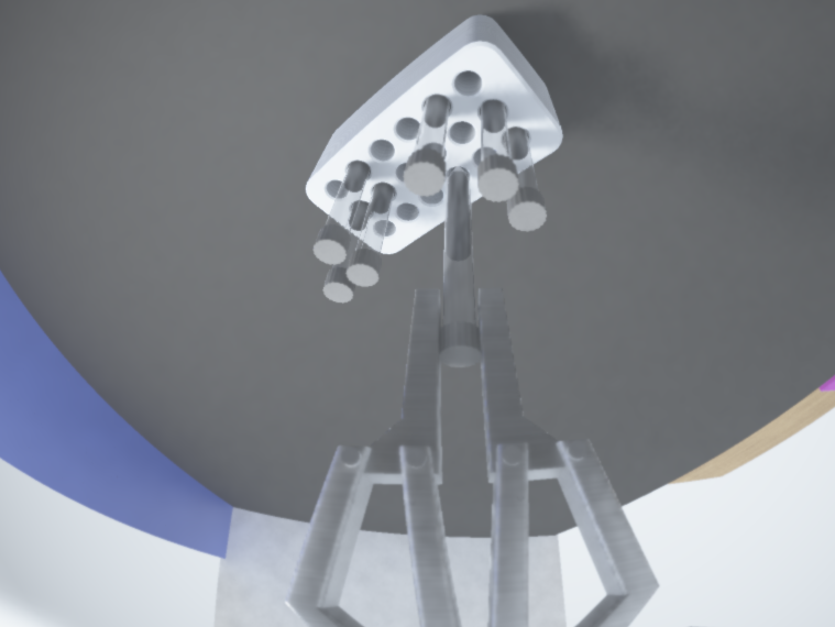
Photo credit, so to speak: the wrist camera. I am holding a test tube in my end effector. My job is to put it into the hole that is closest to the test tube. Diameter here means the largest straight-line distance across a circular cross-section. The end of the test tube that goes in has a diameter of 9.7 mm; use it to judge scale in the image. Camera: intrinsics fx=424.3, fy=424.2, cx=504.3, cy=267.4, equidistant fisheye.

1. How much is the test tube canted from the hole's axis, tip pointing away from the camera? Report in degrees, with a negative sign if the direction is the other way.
-1
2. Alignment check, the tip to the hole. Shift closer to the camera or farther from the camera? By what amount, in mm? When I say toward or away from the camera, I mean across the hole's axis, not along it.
4.9 mm farther
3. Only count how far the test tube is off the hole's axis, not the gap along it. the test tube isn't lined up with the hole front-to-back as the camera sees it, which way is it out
forward, toward the camera
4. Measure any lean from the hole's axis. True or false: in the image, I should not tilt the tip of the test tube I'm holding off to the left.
True
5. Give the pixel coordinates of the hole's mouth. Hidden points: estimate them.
(457, 177)
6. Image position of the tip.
(458, 168)
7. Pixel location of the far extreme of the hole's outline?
(457, 187)
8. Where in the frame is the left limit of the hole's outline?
(445, 177)
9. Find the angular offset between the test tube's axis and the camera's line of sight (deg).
34
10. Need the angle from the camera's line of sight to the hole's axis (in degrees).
34
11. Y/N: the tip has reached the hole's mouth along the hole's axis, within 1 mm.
Yes
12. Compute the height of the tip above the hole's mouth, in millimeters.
0.2
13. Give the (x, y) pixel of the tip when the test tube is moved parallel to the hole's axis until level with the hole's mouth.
(458, 168)
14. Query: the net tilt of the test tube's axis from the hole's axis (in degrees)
2
